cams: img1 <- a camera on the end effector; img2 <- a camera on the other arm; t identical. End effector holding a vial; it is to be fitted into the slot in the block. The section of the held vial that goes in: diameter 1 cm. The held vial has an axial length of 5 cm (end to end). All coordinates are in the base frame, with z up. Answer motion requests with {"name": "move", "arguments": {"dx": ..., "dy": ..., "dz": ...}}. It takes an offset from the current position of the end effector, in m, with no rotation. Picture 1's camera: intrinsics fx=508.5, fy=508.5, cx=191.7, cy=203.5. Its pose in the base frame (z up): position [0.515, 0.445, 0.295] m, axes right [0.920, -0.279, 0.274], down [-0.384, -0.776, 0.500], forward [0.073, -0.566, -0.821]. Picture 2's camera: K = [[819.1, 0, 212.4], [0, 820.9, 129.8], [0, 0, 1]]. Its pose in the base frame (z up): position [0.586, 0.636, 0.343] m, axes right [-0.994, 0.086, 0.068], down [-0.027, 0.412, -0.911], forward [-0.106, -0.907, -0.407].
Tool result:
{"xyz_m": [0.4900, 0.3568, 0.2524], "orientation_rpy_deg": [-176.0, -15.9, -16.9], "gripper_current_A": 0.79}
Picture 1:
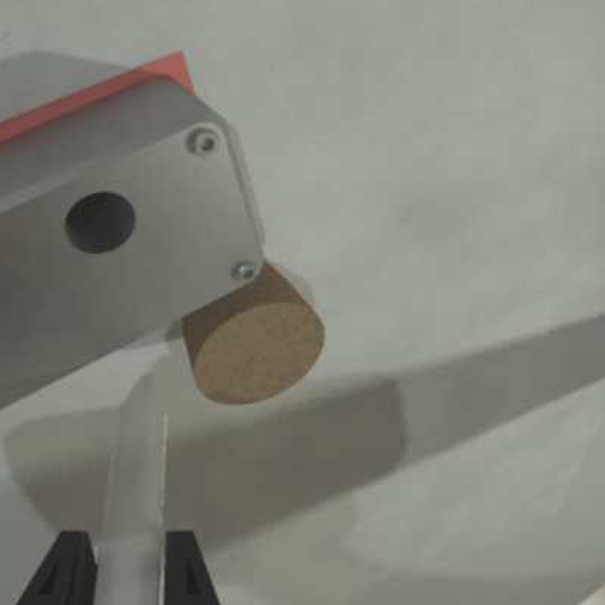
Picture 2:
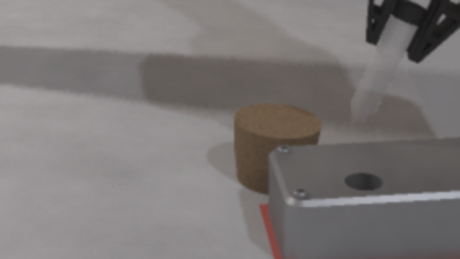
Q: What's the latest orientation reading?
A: [-176.0, -15.9, -16.9]
